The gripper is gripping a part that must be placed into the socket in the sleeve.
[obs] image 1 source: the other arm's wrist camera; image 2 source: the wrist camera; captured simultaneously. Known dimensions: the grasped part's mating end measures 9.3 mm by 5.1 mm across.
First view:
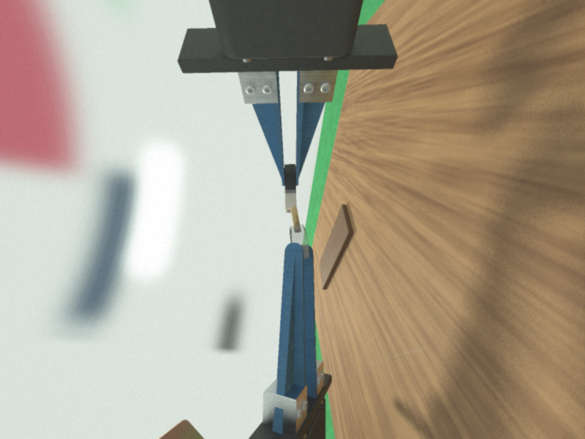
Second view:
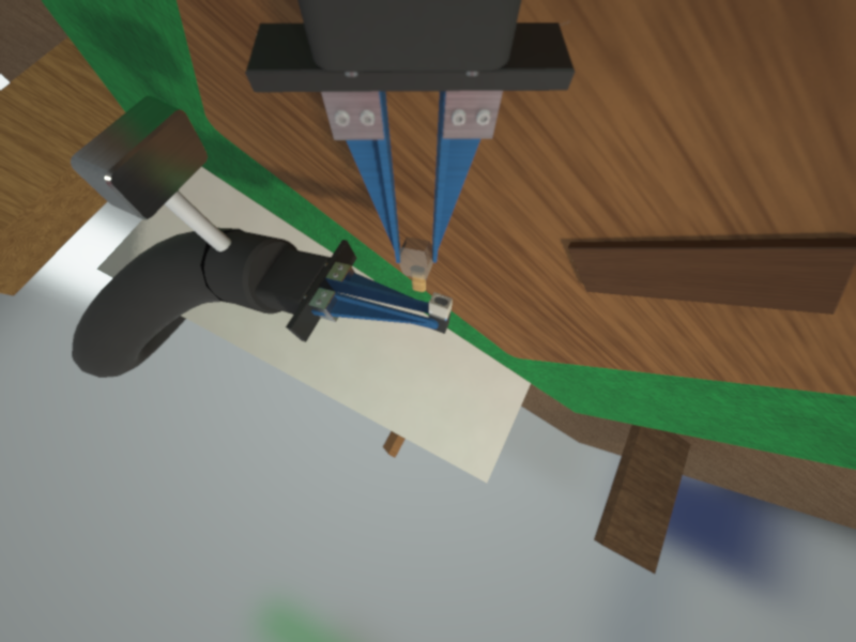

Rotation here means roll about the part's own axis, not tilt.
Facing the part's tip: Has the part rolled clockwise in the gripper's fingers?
No

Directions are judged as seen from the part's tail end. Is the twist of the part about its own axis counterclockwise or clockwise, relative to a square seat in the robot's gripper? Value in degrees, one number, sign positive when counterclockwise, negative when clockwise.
-20

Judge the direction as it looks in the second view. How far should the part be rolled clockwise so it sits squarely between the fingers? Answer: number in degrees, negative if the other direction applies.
-20

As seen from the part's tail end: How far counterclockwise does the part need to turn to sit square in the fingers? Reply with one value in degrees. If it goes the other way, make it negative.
20
